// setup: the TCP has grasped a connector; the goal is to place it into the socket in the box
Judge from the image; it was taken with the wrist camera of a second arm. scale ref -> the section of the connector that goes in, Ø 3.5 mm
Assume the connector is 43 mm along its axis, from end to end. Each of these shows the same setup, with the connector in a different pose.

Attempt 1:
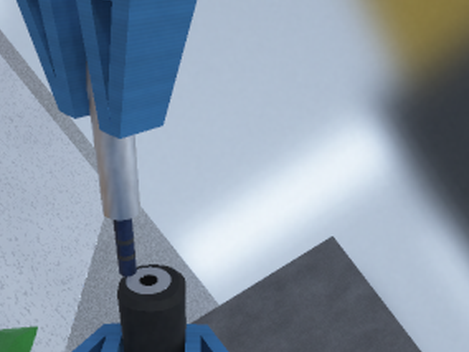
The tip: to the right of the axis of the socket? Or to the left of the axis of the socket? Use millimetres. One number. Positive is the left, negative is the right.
+4

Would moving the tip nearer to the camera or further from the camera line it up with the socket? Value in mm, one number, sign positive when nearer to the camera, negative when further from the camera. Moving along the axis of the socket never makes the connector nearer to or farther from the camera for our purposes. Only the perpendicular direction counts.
-3

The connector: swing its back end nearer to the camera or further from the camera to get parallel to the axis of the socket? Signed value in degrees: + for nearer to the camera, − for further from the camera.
0

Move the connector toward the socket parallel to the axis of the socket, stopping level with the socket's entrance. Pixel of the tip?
(129, 290)

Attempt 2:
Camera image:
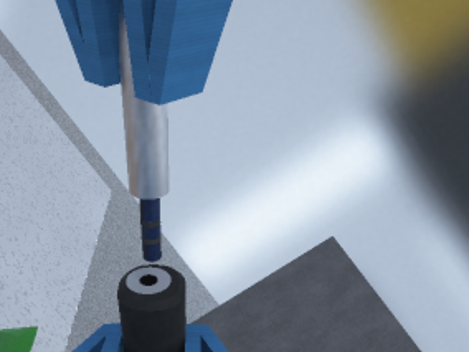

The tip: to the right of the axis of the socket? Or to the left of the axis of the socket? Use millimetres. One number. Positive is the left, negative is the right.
-1

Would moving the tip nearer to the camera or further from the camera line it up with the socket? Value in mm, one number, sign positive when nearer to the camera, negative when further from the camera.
-7

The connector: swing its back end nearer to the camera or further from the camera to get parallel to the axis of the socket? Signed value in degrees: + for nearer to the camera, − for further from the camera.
0

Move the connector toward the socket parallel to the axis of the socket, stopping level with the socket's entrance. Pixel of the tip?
(154, 300)

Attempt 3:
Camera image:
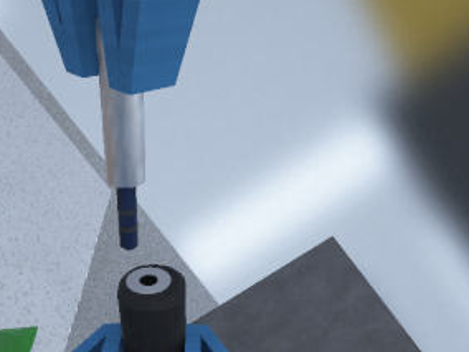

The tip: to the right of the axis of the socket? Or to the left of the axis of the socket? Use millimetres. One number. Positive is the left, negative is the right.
+3

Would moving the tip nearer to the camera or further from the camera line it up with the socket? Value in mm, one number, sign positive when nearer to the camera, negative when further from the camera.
-2

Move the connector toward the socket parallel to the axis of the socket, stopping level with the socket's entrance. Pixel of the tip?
(133, 288)

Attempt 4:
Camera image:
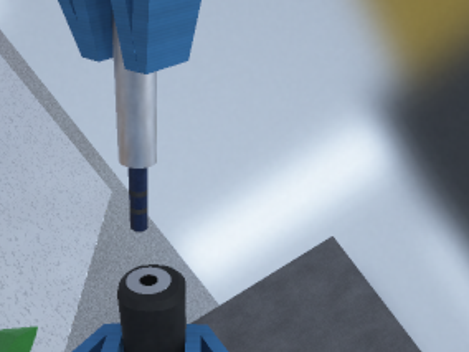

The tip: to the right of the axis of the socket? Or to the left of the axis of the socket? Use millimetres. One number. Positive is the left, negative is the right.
+1

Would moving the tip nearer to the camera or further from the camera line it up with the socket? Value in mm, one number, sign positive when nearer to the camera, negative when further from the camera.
+1

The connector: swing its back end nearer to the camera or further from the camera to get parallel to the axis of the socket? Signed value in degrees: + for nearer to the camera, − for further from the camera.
0

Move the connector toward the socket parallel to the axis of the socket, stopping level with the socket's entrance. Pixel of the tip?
(143, 278)
